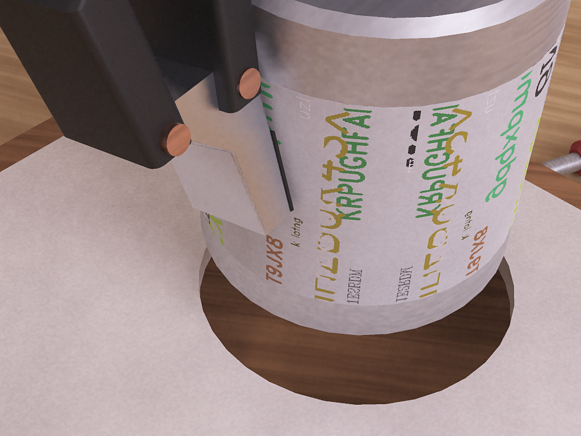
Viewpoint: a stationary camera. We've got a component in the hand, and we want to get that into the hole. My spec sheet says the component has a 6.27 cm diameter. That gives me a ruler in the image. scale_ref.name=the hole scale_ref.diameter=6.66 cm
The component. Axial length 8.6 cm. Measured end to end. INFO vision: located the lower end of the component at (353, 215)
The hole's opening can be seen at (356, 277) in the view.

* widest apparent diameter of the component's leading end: 286 px
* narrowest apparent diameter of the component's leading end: 213 px
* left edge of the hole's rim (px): (200, 264)
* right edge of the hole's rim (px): (514, 291)
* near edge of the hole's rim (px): (345, 403)
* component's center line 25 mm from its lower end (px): (362, 127)
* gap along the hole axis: 14.5 mm
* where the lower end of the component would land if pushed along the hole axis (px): (349, 265)
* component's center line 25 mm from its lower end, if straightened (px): (361, 118)
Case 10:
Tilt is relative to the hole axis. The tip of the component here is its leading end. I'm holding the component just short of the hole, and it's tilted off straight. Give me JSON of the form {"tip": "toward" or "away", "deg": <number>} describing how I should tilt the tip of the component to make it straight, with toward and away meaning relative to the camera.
{"tip": "toward", "deg": 5.3}
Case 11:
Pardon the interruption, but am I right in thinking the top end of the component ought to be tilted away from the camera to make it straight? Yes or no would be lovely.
Yes
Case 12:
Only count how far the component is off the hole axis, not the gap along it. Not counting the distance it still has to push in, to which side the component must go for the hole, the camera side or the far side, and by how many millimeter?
To the camera side, 3.6 mm.
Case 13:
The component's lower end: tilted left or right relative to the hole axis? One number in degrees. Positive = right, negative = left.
-0.6
